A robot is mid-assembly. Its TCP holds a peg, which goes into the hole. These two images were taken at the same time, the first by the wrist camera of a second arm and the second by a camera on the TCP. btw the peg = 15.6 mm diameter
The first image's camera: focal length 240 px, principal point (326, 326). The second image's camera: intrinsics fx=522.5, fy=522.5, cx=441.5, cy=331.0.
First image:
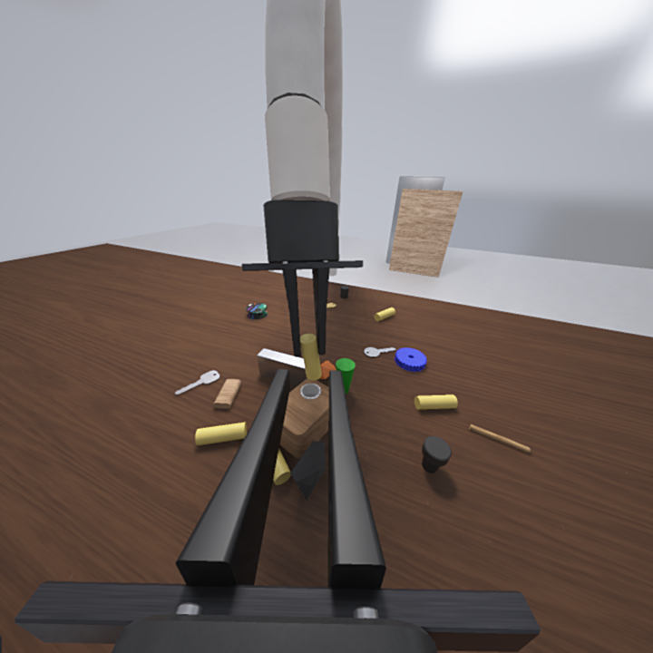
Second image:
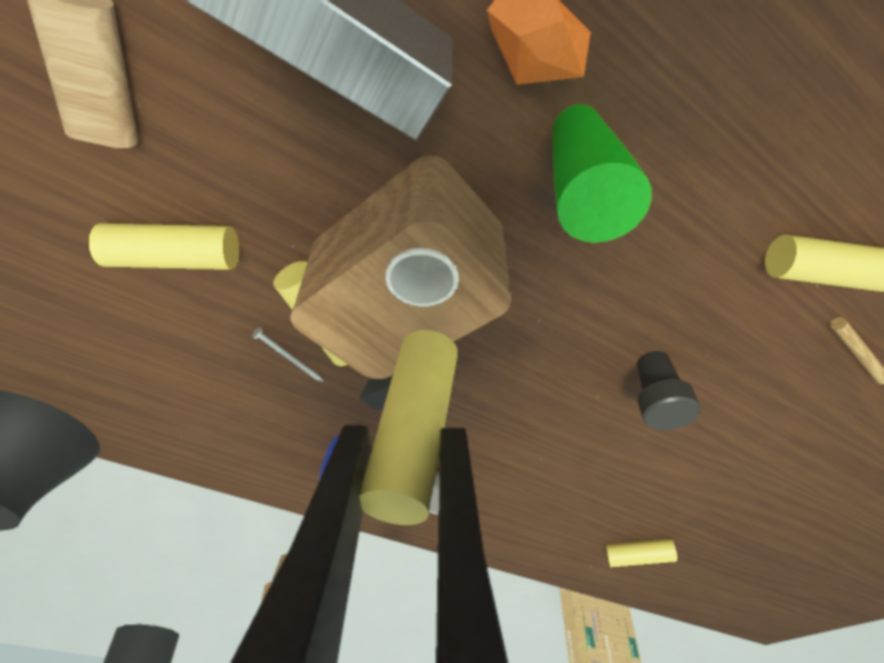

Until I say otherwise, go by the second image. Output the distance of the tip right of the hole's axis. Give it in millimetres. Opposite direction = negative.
+3.3
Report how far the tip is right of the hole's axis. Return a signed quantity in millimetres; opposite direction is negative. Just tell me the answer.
+3.3
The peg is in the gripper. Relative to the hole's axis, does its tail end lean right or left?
left
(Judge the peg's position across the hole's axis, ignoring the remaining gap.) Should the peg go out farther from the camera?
No
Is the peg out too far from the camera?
Yes
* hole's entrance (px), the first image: (310, 390)
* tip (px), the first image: (314, 375)
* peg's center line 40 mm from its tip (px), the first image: (308, 344)
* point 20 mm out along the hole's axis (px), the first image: (310, 376)
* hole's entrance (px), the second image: (421, 280)
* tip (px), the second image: (429, 349)
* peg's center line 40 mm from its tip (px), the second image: (399, 479)
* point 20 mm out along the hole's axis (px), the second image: (418, 326)
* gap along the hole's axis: 25.5 mm
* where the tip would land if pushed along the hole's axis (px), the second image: (432, 289)
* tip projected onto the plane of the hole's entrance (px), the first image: (314, 392)
